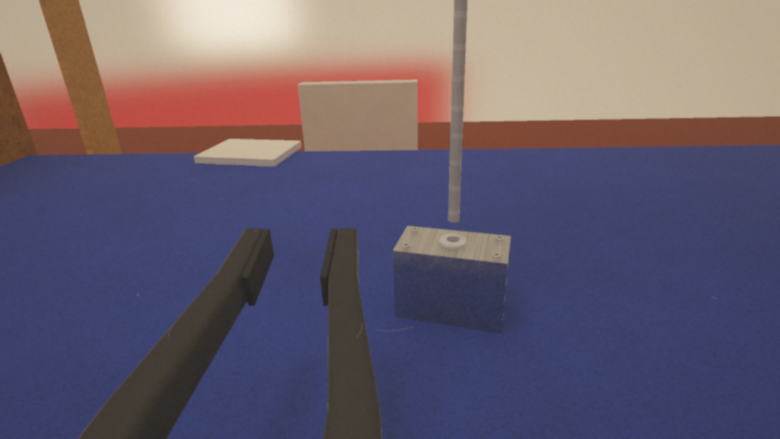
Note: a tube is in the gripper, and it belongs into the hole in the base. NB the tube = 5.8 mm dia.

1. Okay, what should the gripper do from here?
It's lined up and straight, so guide it straight in.
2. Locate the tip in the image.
(453, 220)
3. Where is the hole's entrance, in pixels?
(453, 239)
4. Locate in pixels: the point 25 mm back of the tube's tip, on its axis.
(455, 173)
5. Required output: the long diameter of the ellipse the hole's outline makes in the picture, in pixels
14 px
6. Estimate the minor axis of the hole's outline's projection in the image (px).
6 px
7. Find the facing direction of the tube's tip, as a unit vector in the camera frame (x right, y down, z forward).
[0.03, 0.91, 0.42]
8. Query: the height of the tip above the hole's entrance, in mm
11.0 mm
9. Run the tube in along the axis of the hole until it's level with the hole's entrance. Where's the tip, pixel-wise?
(453, 239)
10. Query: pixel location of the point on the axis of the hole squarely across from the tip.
(453, 220)
